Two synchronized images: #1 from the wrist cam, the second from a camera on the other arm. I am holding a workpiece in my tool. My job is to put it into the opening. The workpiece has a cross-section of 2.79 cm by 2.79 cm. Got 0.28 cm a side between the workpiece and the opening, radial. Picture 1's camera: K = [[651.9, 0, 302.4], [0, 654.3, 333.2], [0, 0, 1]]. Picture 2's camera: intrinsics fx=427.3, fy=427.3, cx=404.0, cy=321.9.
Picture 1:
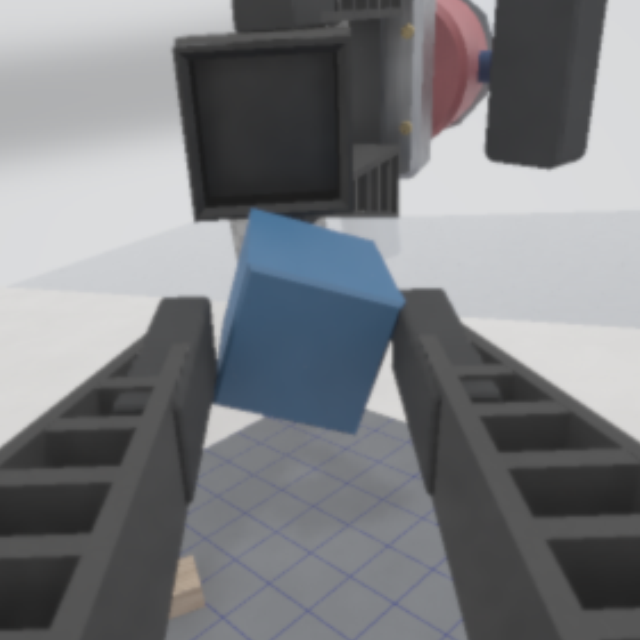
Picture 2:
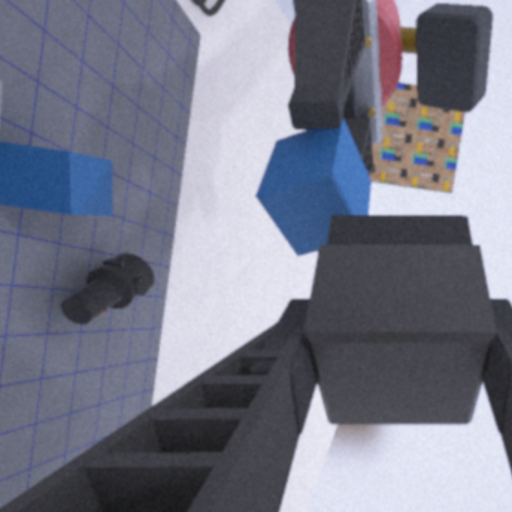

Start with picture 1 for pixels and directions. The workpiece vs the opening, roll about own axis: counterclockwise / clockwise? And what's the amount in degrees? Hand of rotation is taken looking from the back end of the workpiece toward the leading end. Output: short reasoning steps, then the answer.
Across its leading end, its midline runs from (240, 267) to (350, 295)
Matched to the opening, that would run from (238, 285) to (353, 277)
So it's rolled about 19° clockwise
So: Clockwise, 19 degrees

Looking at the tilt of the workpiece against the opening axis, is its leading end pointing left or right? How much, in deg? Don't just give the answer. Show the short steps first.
Leading end at (296, 281)
30 mm back along its center line: (303, 338)
If it were straight, that would be at (300, 340)
The difference has a component of 3.0 px right
At about 5.36 px/mm, that's 3.0 / 5.36 = 0.6 mm
Its back end leans asin(0.6 / 30) = 1° that way, so its leading end points left
So: Left, 1 degree

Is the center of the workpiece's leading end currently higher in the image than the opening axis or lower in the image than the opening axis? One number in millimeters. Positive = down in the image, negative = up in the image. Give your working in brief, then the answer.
Leading end at (296, 281), opening at (268, 134)
Gap along the axis ≈ 18.2 mm
Pushed straight in, it lands at (294, 255)
Its miss has a component of 120.4 px down in the image
Scale that way ≈ 4.09 px/mm
Offset = 120.4 / 4.09 = 29.4 mm
So: 29.4

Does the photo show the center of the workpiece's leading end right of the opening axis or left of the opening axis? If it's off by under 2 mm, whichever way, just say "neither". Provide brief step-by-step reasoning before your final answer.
Leading end at (296, 281), opening at (268, 134)
Gap along the axis ≈ 18.2 mm
Pushed straight in, it lands at (294, 255)
Its miss has a component of 24.6 px right
Scale that way ≈ 4.12 px/mm
Offset = 24.6 / 4.12 = 6.0 mm
So: Right

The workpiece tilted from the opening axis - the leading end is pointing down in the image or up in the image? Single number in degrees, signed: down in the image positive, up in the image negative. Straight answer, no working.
1

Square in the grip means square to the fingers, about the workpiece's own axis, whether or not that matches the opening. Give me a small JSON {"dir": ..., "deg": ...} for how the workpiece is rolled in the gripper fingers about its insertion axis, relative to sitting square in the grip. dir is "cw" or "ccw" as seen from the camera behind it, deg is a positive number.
{"dir": "cw", "deg": 18}

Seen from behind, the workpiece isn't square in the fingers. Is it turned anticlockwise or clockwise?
clockwise
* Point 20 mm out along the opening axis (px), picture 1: (266, 150)
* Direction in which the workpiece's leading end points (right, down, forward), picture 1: [-0.05, -0.42, 0.90]
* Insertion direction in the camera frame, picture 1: [-0.03, -0.44, 0.90]
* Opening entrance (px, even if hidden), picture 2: (399, 265)
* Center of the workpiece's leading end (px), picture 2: (313, 219)
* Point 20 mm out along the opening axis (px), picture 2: (399, 227)
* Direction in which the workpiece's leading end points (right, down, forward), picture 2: [0.00, 0.78, -0.63]
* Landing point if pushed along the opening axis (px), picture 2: (305, 255)

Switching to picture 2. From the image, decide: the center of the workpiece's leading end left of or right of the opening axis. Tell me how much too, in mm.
Left, 30.0 mm

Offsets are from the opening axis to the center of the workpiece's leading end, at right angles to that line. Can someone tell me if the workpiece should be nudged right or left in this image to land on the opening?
It should be nudged right.
